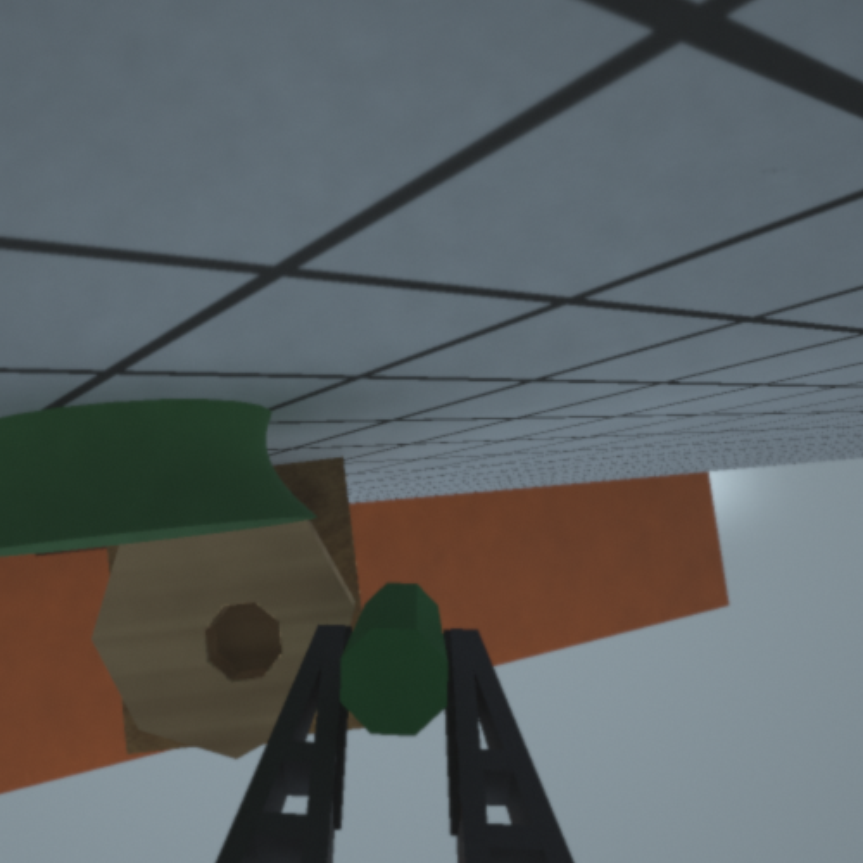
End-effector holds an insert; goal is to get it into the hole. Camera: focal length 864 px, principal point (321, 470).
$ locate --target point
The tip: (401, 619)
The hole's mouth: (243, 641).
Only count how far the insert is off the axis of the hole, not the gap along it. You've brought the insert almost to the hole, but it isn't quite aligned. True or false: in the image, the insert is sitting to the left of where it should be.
False
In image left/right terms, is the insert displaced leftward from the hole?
No
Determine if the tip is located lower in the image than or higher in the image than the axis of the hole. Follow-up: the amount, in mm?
higher, 4.9 mm
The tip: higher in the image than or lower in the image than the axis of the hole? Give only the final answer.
higher
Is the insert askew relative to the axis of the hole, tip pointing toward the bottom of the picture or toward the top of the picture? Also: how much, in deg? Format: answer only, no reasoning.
up, 3 degrees
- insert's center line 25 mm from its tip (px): (398, 641)
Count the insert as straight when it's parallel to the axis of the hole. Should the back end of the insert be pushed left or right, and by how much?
Right, 4°
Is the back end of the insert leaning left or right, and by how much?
Left, 4°
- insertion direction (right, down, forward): [0.05, 0.08, 1.00]
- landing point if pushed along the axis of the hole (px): (400, 618)
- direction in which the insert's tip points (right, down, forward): [0.11, 0.02, 0.99]
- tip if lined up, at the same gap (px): (241, 642)
